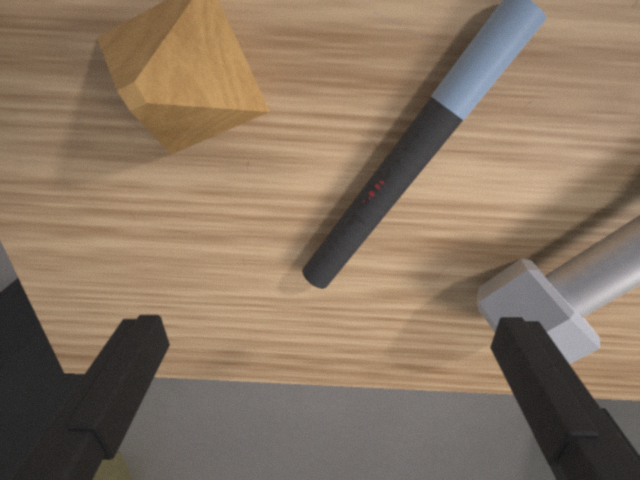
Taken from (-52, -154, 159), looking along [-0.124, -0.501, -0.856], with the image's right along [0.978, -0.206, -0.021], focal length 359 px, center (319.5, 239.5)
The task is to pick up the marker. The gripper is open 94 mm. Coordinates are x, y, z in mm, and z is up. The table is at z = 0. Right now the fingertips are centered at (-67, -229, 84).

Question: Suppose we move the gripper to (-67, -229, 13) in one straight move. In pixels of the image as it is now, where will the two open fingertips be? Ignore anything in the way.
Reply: (226, 216) and (432, 216)

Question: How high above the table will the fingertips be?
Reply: 13 mm

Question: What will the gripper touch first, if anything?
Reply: Nothing

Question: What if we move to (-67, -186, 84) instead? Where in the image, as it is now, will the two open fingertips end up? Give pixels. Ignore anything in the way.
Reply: (88, 197) and (500, 197)
